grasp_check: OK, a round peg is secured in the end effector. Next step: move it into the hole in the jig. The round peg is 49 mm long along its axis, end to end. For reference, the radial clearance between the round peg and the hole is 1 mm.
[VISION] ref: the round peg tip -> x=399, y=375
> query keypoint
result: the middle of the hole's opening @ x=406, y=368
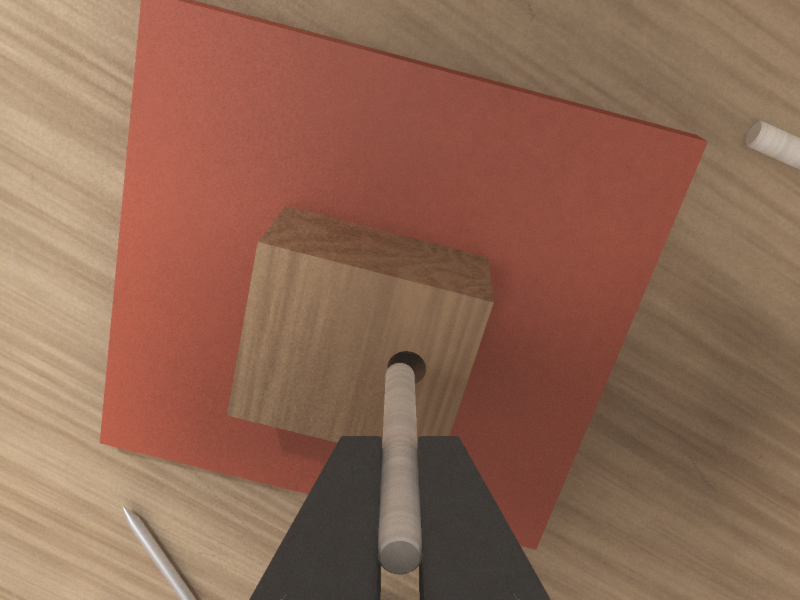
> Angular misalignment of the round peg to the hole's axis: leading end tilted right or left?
left

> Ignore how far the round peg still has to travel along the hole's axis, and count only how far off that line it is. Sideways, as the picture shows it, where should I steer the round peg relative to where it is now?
Further right

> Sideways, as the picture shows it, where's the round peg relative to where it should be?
Too far left

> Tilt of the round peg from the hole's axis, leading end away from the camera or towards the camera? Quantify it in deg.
5° away
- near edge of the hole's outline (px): x=408, y=351
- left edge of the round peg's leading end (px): x=385, y=373
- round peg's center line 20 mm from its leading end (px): x=399, y=430
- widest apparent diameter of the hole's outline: 39 px
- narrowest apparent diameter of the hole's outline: 34 px
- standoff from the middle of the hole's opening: 3.2 mm
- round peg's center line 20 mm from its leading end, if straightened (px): x=391, y=440
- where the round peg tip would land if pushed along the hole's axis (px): x=401, y=366
